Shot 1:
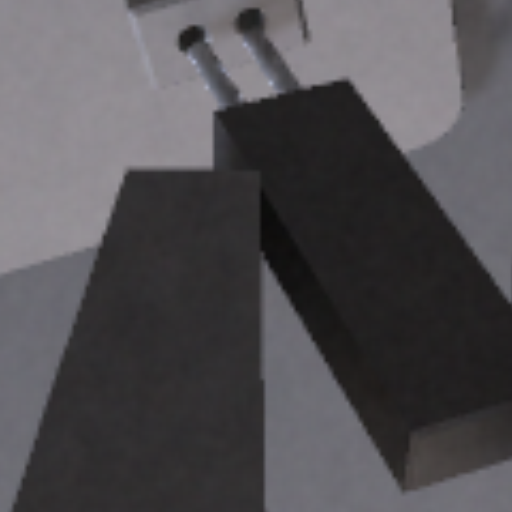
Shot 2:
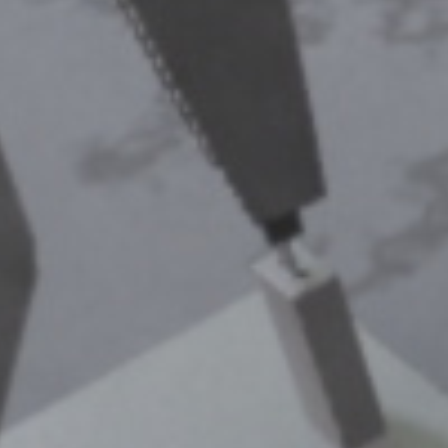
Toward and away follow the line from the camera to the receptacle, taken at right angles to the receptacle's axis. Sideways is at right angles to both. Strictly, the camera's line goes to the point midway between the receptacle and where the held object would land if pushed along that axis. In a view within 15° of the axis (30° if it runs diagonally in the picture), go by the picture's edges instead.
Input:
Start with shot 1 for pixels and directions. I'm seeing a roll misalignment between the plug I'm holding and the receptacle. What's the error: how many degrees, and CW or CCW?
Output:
13° CW
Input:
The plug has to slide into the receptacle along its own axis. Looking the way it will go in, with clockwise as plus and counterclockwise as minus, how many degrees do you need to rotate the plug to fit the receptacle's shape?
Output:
-13°
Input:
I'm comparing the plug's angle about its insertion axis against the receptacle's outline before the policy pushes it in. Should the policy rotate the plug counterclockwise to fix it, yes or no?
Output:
Yes.
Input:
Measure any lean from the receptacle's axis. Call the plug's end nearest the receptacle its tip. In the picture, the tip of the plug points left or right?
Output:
left
